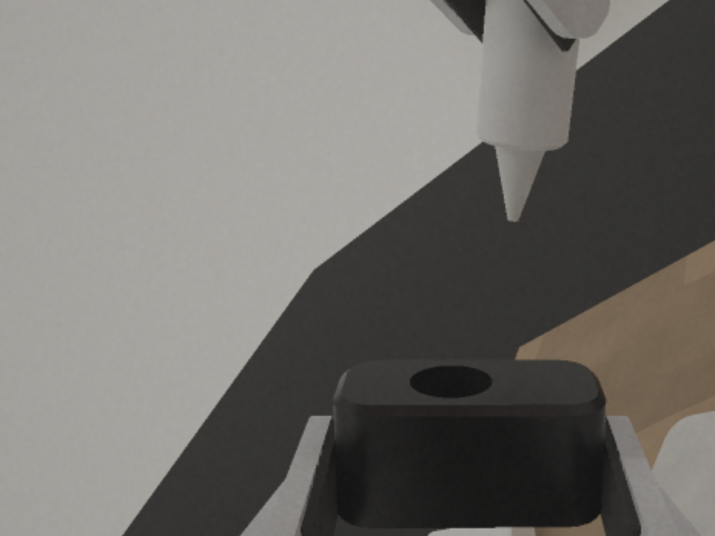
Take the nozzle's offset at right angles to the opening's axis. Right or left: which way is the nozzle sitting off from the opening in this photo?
right
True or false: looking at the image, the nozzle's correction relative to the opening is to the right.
False
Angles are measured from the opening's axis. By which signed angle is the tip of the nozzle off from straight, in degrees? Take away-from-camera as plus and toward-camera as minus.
+4.9°
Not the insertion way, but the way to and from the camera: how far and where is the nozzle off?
43 mm too far from the camera
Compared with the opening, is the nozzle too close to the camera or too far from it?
Too far
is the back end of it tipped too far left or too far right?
right
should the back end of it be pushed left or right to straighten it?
left
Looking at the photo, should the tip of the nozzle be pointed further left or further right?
It should be pointed further right.
